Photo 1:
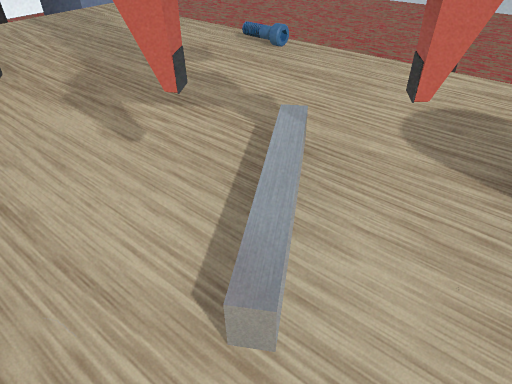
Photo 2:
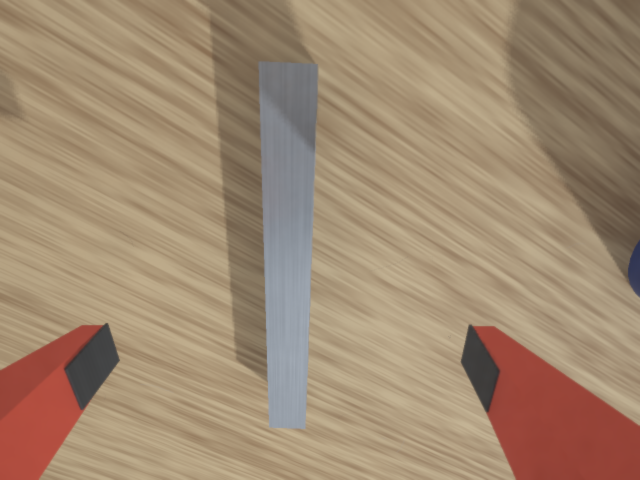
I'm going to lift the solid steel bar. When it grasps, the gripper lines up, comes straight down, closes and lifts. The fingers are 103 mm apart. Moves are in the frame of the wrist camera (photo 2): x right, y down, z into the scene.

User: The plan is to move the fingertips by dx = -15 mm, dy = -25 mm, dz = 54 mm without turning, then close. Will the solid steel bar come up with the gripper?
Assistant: Yes.

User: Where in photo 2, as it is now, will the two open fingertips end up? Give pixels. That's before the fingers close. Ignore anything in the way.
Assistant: (152, 252) and (379, 252)

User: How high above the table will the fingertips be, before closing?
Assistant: 5 mm

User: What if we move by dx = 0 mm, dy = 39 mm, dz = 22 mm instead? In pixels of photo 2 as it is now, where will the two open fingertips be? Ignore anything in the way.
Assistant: (150, 431) and (438, 432)

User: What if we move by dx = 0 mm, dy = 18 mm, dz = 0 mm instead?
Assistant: (114, 403) and (464, 405)

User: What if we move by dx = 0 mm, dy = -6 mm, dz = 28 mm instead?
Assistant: (159, 302) and (432, 303)

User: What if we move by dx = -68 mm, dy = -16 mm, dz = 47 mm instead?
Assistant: (22, 272) and (260, 272)

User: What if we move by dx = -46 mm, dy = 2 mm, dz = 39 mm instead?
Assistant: (60, 319) and (311, 319)

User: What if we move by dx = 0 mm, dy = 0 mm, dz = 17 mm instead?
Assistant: (144, 327) and (443, 328)

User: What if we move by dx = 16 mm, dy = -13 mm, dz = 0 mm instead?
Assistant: (167, 299) and (517, 300)

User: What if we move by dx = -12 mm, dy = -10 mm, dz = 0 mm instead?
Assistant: (74, 306) and (424, 308)
